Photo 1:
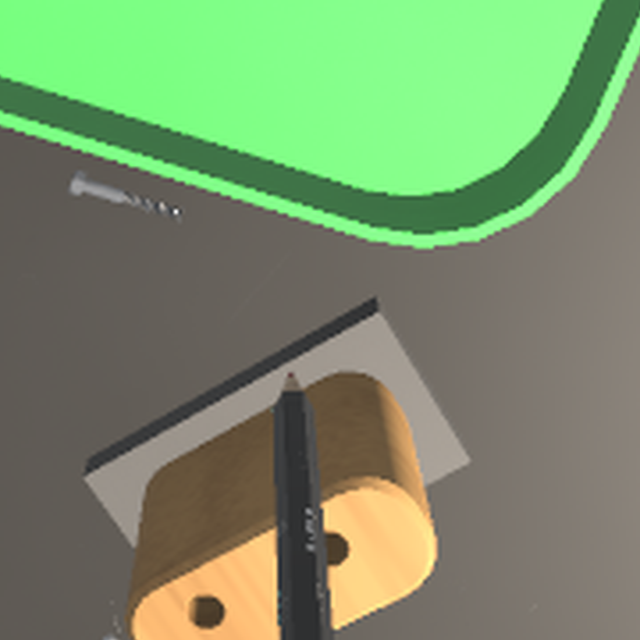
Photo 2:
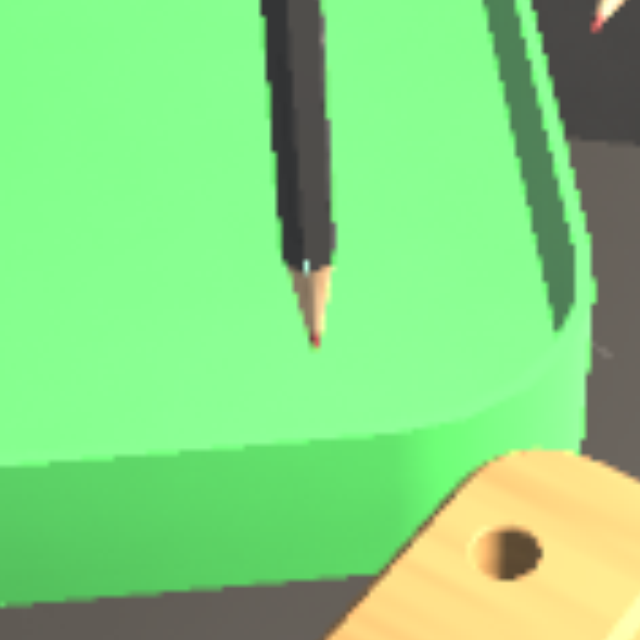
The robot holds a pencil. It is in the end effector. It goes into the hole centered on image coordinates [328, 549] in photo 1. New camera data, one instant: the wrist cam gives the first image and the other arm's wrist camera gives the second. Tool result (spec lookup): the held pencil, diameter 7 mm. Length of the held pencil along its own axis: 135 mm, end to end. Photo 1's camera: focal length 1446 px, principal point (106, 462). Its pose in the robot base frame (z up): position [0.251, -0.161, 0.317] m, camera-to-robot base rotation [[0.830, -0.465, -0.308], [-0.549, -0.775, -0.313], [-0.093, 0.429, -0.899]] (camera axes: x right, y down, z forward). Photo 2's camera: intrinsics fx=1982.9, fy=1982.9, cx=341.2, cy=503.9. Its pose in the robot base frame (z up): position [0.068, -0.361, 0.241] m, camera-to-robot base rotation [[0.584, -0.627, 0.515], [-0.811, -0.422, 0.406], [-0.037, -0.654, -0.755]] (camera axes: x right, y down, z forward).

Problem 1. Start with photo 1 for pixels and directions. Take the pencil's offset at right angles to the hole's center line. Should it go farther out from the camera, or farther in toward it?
Farther out from the camera, 38.2 mm.
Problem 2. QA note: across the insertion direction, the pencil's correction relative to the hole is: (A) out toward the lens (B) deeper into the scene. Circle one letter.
B
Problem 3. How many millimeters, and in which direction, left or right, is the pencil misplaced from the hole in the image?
4.3 mm, left
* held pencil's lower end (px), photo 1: (291, 373)
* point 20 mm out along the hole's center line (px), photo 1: (332, 602)
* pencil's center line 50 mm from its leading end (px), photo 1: (298, 495)
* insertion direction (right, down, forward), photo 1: [0.09, -0.43, 0.90]
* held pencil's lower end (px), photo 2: (315, 351)
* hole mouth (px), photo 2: (504, 551)
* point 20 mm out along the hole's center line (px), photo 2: (509, 431)
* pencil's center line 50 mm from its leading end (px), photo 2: (292, 11)
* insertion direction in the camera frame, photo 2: [0.04, 0.65, 0.76]
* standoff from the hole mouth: 1.5 mm
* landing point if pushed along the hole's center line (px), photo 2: (315, 359)
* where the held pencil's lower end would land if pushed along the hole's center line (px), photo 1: (290, 370)
